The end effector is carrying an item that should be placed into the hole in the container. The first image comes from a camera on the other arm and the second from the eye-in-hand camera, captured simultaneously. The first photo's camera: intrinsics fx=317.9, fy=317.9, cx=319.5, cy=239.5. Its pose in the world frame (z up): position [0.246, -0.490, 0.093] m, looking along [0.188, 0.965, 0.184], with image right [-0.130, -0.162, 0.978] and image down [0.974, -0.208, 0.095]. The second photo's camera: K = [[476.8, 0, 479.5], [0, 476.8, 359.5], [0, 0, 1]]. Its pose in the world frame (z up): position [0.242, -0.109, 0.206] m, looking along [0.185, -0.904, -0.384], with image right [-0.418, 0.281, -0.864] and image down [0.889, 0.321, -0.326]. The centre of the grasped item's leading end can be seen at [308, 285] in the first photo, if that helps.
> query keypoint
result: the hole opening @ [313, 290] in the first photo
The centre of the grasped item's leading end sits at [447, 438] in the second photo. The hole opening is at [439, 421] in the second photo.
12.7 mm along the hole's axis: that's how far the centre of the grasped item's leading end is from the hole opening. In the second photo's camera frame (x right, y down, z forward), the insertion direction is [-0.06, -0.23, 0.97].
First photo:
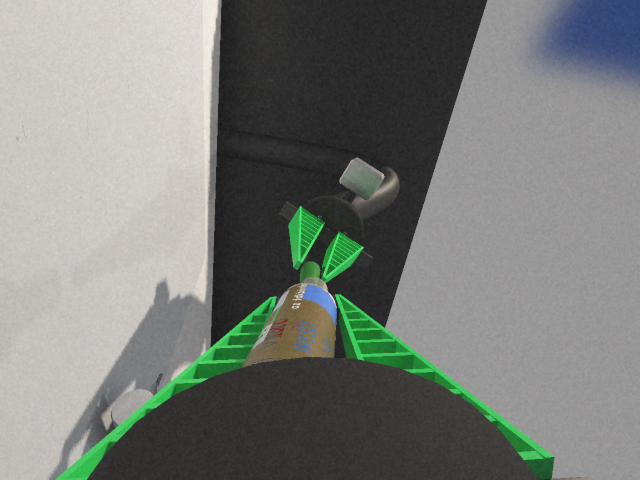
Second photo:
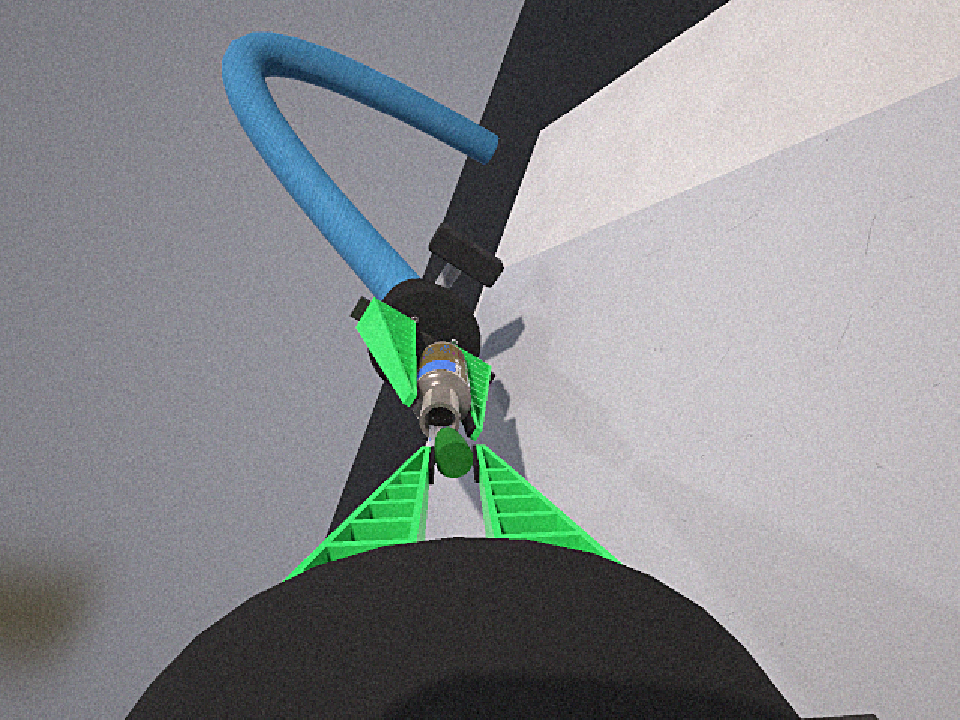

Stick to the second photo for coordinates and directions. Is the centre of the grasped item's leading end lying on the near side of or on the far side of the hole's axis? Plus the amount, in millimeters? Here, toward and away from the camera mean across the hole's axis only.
far side, 2.8 mm
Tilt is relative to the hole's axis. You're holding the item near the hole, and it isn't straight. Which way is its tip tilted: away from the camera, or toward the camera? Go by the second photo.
away
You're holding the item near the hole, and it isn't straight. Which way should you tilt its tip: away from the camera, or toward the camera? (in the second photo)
toward
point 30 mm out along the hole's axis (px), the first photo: [317, 277]
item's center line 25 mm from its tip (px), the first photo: [310, 270]
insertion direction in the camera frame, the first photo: [-0.08, 0.18, -0.98]
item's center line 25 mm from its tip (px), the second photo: [454, 459]
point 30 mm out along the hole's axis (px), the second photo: [438, 448]
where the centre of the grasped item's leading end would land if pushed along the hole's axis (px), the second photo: [447, 427]
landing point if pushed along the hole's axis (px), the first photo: [306, 291]
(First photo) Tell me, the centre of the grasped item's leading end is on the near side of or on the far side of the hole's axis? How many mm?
far side, 2.0 mm
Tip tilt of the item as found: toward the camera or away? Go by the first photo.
As found, the tip is tilted 6° away from the camera.
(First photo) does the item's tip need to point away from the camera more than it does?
no
